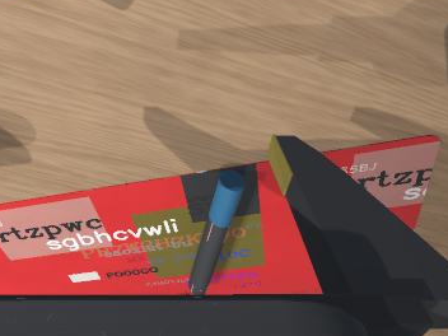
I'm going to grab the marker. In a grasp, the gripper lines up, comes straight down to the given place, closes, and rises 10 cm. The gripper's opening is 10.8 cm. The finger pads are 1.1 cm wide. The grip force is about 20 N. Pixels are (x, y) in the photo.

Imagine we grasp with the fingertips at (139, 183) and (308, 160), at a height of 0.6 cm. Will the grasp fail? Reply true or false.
true
